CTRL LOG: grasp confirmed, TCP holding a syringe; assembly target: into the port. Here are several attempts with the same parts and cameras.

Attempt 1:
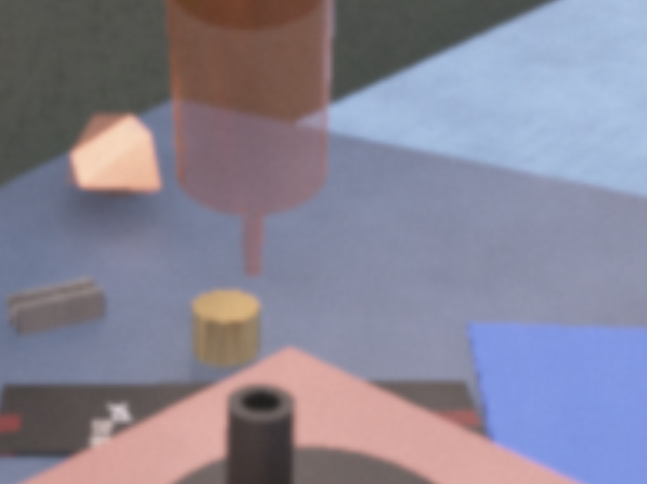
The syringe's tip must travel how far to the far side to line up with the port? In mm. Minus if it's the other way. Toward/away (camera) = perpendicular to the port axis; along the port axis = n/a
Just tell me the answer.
4.3

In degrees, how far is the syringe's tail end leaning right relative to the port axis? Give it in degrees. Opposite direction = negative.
-1

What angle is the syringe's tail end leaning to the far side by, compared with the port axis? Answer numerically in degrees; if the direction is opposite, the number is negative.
-15

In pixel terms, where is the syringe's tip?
[252, 271]

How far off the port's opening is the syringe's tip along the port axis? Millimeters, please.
26.0 mm

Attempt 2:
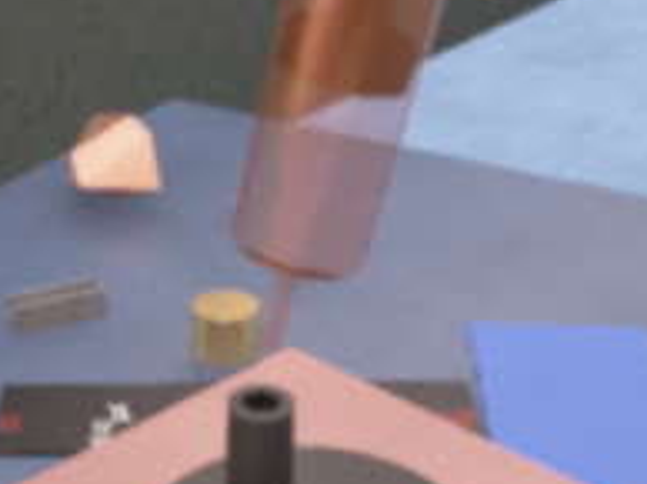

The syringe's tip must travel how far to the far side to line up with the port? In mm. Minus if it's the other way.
0.5

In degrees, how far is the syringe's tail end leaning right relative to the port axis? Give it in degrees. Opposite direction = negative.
12

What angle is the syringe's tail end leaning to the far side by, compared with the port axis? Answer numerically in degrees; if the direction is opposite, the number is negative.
-1

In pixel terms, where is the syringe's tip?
[269, 348]

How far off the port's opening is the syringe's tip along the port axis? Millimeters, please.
10.4 mm

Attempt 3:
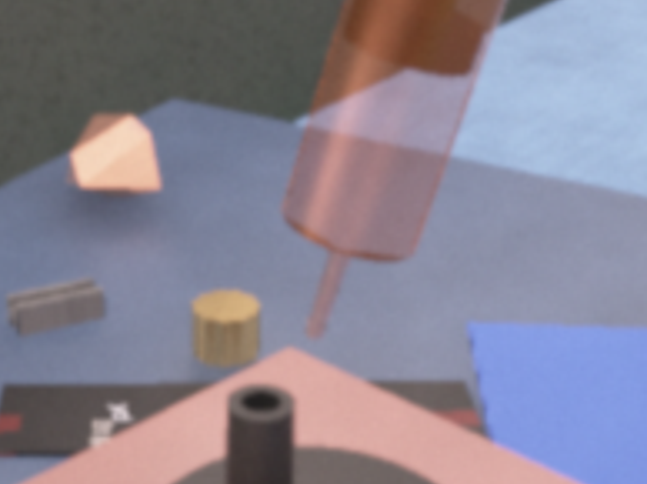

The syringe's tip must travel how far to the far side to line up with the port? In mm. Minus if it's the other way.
2.0

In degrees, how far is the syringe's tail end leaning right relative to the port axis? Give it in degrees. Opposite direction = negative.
14

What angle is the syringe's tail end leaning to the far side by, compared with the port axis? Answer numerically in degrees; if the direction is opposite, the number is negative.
1

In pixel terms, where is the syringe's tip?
[313, 334]

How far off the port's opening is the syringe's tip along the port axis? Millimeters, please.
14.0 mm
